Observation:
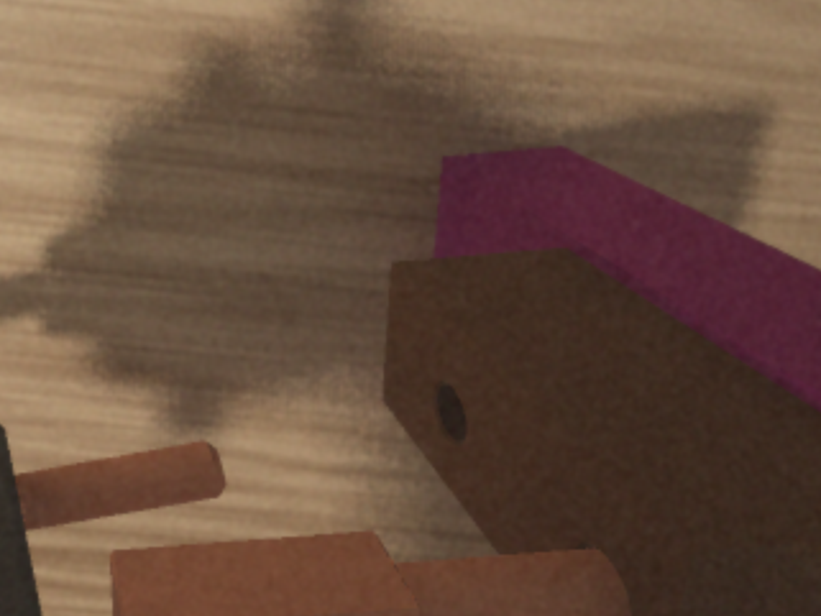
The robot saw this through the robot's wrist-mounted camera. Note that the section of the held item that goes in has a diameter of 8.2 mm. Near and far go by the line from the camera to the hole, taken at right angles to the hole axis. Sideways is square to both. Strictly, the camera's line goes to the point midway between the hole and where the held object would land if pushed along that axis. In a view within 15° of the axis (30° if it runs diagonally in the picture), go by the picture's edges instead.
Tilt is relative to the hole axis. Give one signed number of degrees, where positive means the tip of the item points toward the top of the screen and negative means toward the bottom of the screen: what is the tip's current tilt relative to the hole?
5
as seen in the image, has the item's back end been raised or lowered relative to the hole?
it's been lowered.
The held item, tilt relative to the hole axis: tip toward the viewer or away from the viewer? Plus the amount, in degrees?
4 degrees toward
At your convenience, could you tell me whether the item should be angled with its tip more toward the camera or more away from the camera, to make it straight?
Away
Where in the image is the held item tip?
[220, 467]
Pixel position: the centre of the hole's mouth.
[449, 413]
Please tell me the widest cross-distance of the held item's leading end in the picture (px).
40
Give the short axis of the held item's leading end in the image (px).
5
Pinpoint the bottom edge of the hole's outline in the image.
[457, 442]
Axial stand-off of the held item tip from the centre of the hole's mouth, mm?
35.7 mm
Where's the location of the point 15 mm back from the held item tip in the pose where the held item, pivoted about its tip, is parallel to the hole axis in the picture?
[121, 474]
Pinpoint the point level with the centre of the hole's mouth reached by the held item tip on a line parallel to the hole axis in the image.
[456, 448]
